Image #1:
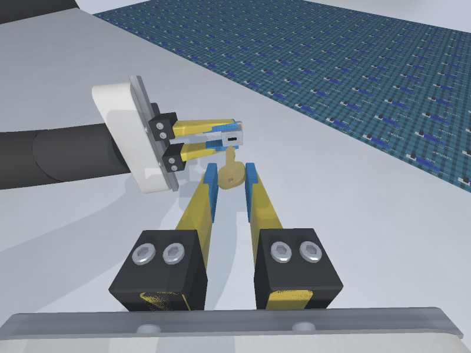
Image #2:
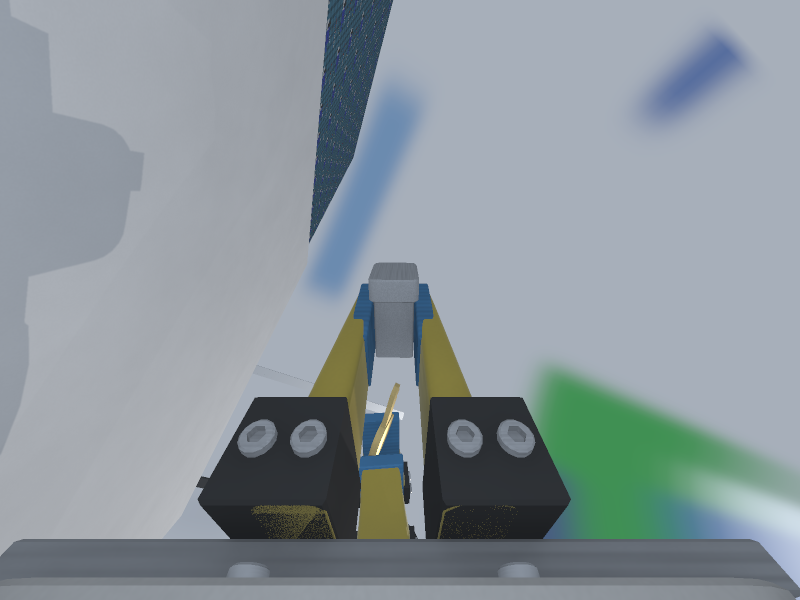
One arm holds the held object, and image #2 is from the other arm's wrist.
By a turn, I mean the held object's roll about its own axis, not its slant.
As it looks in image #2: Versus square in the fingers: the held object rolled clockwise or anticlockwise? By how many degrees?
clockwise, 24°

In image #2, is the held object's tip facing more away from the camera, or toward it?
toward

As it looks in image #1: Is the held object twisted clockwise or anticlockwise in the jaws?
anticlockwise
